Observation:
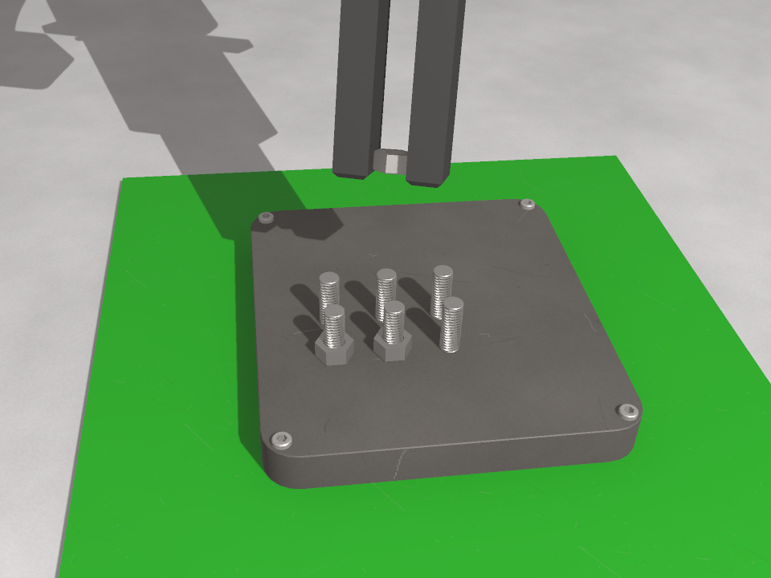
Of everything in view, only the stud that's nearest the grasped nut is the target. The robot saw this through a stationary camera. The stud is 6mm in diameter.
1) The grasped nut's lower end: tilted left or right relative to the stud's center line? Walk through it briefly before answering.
Lower end at (392,171)
10 mm back along its center line: (396,133)
If it were straight, that would be at (393,137)
The difference has a component of 2.1 px right
At about 3.8 px/mm, that's 2.1 / 3.8 = 0.6 mm
Its top leans asin(0.6 / 10) = 3° that way, so its lower end points left
=> left
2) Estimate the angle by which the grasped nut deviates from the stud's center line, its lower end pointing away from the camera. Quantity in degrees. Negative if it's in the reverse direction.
-20
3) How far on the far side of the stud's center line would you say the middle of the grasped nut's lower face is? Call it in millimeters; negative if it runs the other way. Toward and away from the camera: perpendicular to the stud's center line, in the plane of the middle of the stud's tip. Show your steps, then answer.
Lower end at (392,171), stud at (386,273)
Gap along the axis ≈ 34.7 mm
Pushed straight on, it lands at (388,275)
Its miss has a component of 1.1 px towards the camera
Scale that way ≈ 2.05 px/mm
Offset = 1.1 / 2.05 = 0.5 mm
=> -0.5
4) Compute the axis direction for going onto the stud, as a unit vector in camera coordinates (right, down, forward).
[-0.03, 0.79, 0.61]
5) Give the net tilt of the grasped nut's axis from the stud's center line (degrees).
20°
